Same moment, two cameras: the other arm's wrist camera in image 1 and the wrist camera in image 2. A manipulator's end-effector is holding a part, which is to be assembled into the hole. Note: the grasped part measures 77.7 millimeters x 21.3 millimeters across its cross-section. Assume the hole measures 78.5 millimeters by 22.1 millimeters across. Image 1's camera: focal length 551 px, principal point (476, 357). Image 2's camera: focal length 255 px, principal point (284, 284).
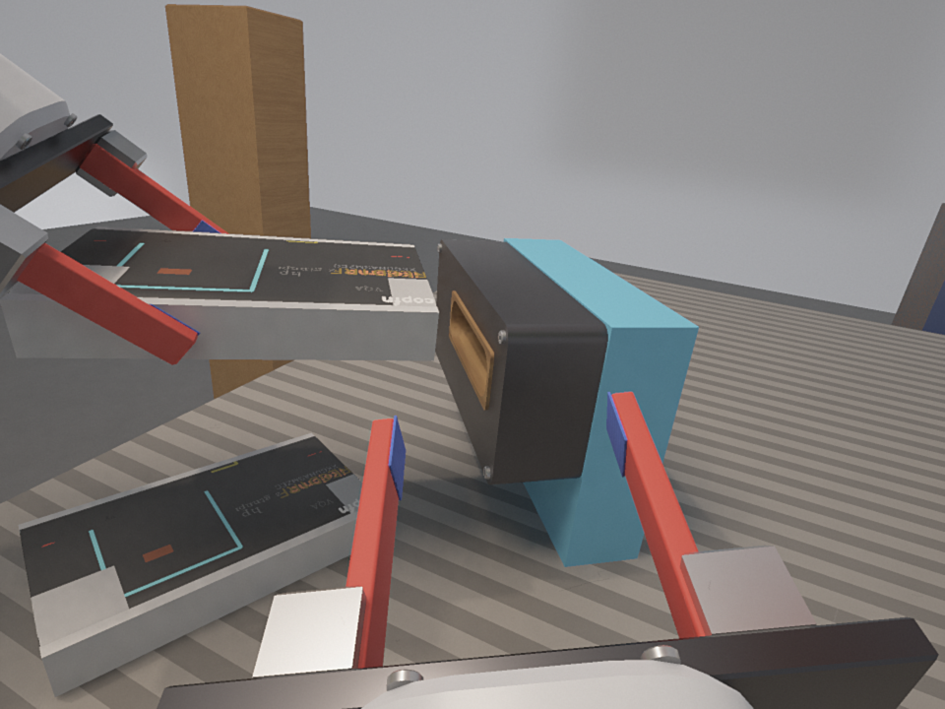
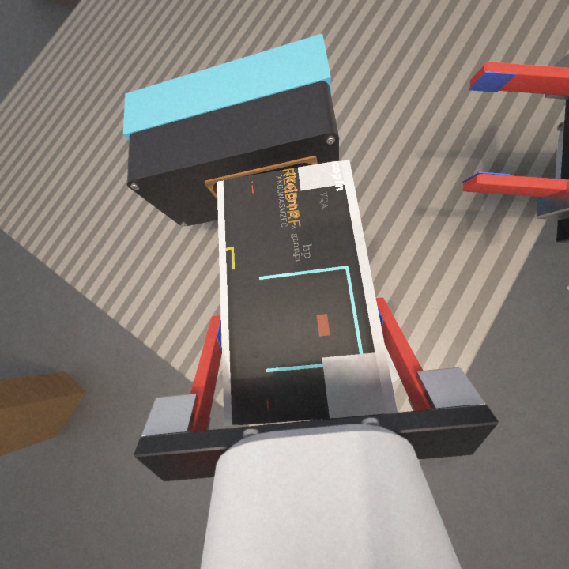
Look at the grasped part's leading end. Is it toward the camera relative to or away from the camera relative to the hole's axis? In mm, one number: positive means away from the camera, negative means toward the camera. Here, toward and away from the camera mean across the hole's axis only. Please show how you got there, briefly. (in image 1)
Image 1: tip at (422, 295), hole at (466, 343)
Image 2: tip at (282, 181), hole at (263, 181)
Let g be the gap along the axis, d the offset away from image 1's camera, and s the offset downward in image 1
s ≈ -21.7 mm
In image 1 it looks 18.1 mm out along the axis: 0.97 g + 0.22 d + 0.01 s = 18.1
In image 2 it looks 11.9 mm across the axis (right is positive): -0.84 d + 0.55 s = 11.9
Solving: g = 25.3 mm, d = -28.4 mm
Final answer: -28.4
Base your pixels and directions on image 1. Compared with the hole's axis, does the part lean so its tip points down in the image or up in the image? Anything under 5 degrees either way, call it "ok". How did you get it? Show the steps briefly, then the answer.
Tip at (422, 295)
50 mm back along its center line: (296, 290)
If it were straight, that would be at (296, 294)
The difference has a component of 3.4 px up in the image
At about 2.55 px/mm, that's 3.4 / 2.55 = 1.3 mm
Its back end leans asin(1.3 / 50) = 1° that way, so its tip points down in the image
Final answer: ok
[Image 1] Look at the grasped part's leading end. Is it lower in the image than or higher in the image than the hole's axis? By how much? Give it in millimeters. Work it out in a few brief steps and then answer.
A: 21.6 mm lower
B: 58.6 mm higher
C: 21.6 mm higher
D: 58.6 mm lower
Tip at (422, 295), hole at (466, 343)
Gap along the axis ≈ 25.4 mm
Pushed straight in, it lands at (481, 295)
Its miss has a component of 47.8 px up in the image
Scale that way ≈ 2.21 px/mm
Offset = 47.8 / 2.21 = 21.6 mm
Final answer: C
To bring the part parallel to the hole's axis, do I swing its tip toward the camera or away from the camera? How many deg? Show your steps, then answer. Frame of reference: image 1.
If it were straight, the part would be seen about 82° from end-on
It's seen about 81° from end-on
Its back end leans 82 - 81 = 1° toward the camera, so its tip points away from the camera
Final answer: Toward, 1 degree
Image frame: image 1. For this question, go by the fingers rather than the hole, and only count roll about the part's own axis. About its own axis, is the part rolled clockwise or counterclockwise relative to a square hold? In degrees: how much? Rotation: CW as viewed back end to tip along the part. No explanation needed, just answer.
Counterclockwise, 3 degrees
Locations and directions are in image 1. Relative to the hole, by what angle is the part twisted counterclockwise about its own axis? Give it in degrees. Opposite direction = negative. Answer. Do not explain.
-4
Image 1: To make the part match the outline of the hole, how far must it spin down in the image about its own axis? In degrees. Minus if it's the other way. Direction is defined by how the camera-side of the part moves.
-4
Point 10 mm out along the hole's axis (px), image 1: (446, 344)
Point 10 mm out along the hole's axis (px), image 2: (264, 193)
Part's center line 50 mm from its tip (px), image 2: (291, 258)
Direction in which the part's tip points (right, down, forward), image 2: [-0.09, -0.96, 0.26]
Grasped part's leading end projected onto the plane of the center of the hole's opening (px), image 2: (278, 146)
